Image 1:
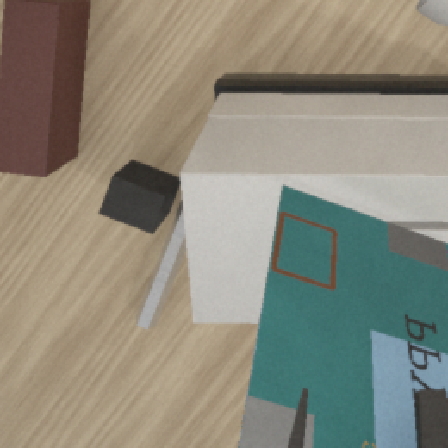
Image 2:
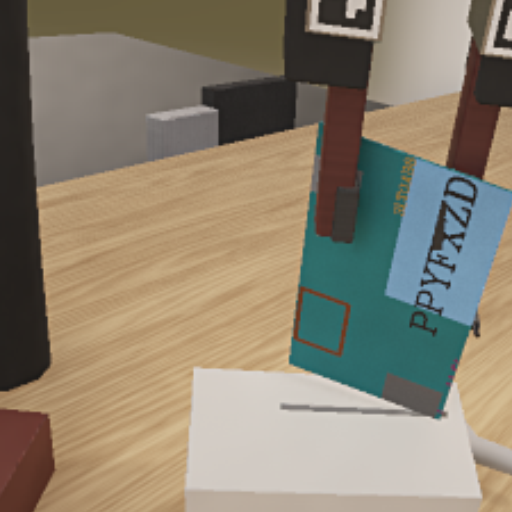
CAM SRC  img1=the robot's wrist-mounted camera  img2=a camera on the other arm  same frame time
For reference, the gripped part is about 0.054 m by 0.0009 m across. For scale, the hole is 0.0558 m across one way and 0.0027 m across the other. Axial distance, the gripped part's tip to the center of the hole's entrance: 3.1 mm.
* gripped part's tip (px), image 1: x=367, y=215
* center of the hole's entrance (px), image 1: x=369, y=225
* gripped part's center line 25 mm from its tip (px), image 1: x=369, y=279
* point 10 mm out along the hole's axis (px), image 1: x=369, y=247
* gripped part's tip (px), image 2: x=364, y=391
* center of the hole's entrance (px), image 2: x=365, y=410
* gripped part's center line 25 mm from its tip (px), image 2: x=376, y=335
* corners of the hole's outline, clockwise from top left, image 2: x=281, y=403, x=446, y=411, x=448, y=416, x=281, y=409
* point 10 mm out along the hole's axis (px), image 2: x=370, y=387
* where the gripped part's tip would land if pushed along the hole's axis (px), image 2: x=362, y=398
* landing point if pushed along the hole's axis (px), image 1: x=367, y=209
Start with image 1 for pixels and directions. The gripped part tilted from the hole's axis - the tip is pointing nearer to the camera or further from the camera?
nearer
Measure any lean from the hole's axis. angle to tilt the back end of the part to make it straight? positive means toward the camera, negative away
+4°
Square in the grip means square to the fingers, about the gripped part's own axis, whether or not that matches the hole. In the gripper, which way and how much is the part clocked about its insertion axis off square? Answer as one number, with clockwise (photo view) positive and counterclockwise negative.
24°
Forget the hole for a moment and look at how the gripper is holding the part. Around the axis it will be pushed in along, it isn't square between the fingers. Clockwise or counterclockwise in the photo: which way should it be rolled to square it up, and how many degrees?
counterclockwise, 24 degrees
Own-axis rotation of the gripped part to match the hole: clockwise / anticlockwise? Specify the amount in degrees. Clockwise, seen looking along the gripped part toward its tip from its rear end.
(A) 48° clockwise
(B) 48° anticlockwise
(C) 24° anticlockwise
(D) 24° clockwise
C
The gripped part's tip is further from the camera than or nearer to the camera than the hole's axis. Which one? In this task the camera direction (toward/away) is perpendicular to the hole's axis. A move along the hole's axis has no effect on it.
nearer
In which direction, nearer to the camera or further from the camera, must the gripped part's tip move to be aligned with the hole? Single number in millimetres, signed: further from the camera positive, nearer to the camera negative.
+6
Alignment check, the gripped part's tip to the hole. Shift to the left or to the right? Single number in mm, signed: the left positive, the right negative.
0
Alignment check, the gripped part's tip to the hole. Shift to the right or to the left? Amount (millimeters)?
0 mm
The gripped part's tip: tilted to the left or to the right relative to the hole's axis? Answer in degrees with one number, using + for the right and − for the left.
-1
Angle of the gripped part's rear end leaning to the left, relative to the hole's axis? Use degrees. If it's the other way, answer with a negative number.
-1
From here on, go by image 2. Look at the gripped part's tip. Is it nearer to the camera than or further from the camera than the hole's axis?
further
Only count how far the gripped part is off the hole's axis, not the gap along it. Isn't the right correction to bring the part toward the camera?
Yes
